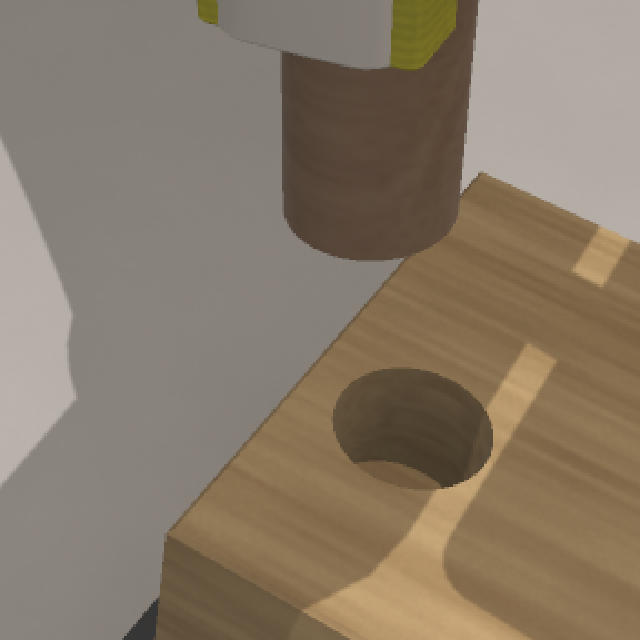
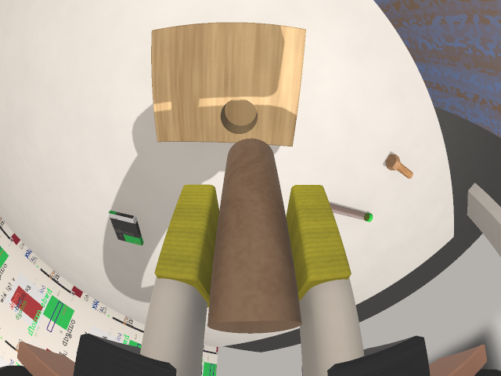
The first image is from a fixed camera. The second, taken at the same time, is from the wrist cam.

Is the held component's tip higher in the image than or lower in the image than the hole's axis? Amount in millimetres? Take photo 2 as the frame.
9.7 mm lower
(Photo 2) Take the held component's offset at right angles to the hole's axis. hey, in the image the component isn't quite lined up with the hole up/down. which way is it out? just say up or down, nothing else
down
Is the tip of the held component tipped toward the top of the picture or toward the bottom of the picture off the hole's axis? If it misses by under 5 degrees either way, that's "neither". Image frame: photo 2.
Up
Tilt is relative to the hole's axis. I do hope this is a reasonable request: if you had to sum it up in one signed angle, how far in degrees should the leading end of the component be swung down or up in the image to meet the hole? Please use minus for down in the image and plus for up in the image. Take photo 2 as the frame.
-8°
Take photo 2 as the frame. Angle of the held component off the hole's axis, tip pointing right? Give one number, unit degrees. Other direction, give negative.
-1
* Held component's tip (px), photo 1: x=370, y=204
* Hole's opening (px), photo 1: x=413, y=426
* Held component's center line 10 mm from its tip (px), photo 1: x=373, y=126
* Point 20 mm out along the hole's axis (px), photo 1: x=445, y=313
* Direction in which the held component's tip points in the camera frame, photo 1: [0.07, 0.65, 0.76]
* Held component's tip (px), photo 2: x=250, y=159
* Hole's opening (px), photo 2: x=238, y=116
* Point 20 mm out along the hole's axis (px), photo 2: x=236, y=125
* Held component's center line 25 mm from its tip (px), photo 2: x=251, y=204
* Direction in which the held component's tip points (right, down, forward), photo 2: [-0.01, -0.66, 0.76]
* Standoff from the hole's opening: 36.4 mm
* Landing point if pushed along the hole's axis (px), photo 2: x=250, y=133
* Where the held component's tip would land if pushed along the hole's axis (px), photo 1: x=321, y=427
